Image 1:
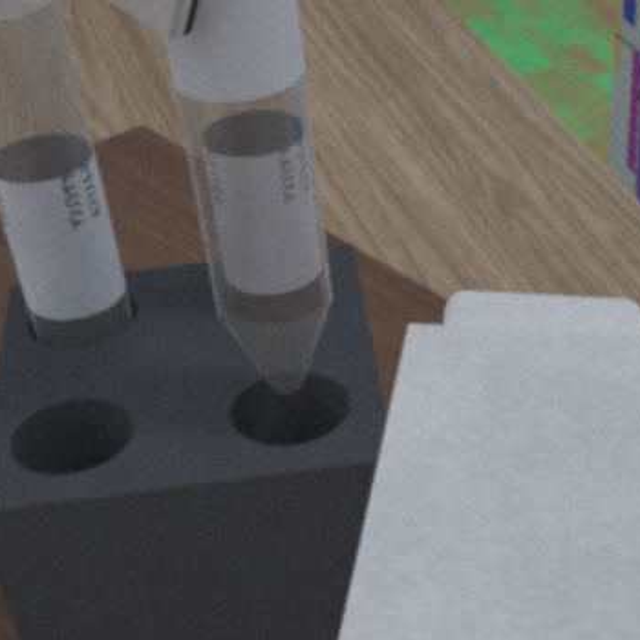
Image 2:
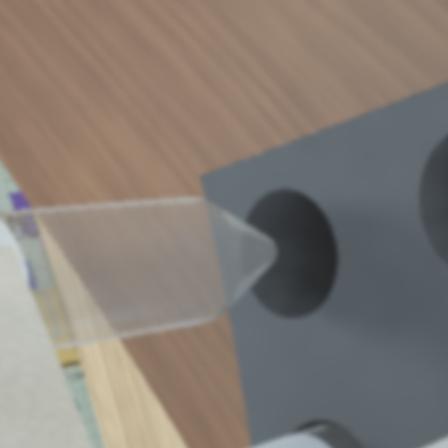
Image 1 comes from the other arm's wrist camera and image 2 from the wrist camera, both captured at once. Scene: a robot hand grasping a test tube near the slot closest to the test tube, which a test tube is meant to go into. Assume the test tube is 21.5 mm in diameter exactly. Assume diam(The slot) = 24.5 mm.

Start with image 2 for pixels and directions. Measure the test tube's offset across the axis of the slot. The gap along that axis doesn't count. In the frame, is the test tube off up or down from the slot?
up

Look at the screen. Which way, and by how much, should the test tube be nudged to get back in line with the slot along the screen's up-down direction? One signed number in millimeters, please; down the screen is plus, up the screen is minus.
+1.0 mm

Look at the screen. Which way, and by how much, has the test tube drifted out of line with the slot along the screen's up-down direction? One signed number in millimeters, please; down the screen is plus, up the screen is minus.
-1.0 mm
